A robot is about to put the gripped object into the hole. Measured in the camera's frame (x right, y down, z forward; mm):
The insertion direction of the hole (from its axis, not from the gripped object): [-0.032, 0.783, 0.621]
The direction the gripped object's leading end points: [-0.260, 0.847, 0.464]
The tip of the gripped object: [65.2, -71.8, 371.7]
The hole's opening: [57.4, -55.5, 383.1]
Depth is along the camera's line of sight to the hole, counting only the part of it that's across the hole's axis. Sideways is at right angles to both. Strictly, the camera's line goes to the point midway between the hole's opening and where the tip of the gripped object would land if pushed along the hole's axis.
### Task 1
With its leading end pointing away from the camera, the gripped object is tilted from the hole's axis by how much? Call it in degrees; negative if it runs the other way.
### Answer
-12
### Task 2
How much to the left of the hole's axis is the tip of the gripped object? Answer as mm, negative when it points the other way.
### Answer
-7
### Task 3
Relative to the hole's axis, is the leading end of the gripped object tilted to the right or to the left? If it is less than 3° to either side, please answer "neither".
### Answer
Left
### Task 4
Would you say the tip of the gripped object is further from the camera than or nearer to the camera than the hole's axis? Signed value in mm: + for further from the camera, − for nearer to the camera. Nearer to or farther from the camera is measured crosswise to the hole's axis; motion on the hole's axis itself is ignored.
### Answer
3
